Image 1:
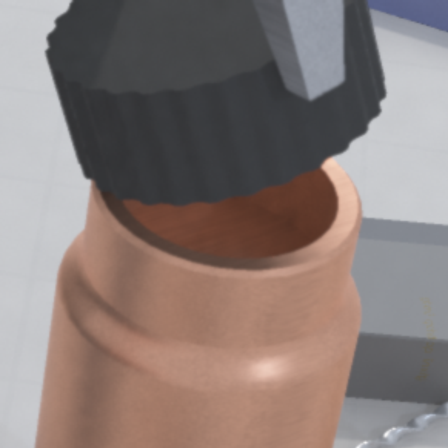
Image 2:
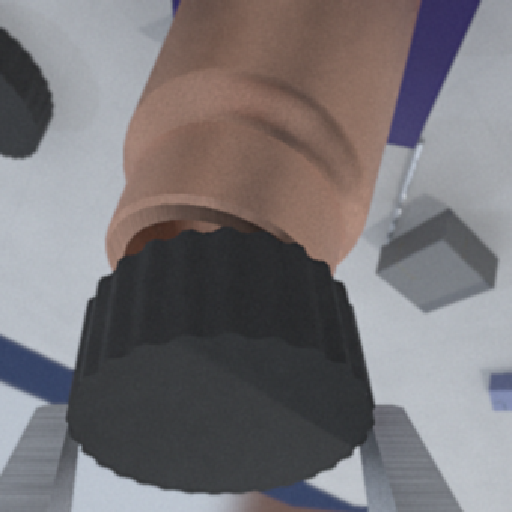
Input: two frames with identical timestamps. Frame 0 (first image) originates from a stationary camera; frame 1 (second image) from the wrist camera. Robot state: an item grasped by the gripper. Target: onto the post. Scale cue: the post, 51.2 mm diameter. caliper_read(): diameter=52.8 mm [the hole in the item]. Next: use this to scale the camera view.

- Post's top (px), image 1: (227, 190)
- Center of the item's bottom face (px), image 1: (230, 119)
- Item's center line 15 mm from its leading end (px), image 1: (211, 49)
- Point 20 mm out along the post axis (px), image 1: (243, 101)
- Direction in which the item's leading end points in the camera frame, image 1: [0.27, 0.79, 0.55]
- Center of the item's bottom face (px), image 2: (218, 348)
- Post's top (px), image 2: (212, 292)
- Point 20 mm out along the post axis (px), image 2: (186, 370)
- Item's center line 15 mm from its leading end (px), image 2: (219, 404)
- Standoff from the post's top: 12 mm
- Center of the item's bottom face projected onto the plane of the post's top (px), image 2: (233, 302)
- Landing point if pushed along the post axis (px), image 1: (221, 173)
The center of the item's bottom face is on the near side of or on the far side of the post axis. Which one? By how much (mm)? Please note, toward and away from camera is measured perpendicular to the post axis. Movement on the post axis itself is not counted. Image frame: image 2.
1 mm to the far side
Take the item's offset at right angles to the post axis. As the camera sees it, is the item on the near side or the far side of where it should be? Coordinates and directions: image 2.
the far side
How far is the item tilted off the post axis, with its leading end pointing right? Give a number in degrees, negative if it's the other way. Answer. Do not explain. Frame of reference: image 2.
-13
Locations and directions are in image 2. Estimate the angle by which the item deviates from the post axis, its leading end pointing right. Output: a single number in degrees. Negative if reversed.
-13
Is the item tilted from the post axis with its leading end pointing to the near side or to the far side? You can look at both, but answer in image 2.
Far side
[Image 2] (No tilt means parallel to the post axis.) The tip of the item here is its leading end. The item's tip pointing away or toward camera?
away
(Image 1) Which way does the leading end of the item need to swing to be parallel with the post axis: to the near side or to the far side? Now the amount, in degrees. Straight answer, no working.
3° to the far side
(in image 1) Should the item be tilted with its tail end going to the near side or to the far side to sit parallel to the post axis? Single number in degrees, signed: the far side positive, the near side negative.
-3
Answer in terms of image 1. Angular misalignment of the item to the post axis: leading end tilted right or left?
Right
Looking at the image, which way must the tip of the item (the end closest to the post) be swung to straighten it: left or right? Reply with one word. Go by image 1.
left
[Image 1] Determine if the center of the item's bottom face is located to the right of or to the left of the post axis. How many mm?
2 mm left
